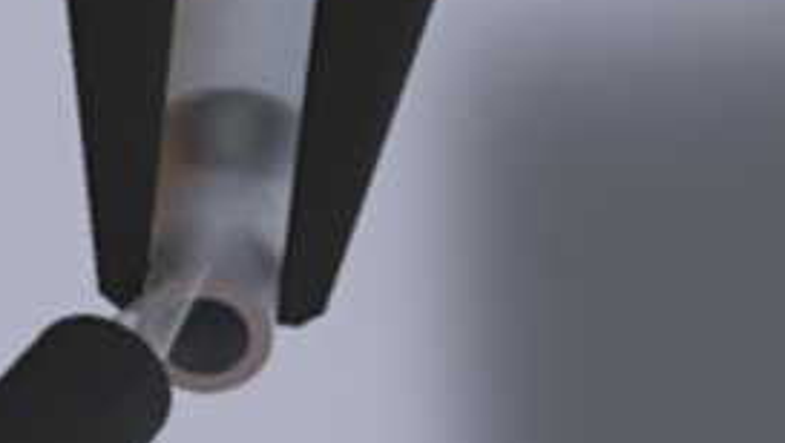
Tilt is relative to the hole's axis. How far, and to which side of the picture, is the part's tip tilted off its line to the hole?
18° to the right
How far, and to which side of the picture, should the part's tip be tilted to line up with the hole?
18° to the left
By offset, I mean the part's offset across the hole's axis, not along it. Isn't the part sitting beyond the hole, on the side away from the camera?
No
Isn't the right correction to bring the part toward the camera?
No
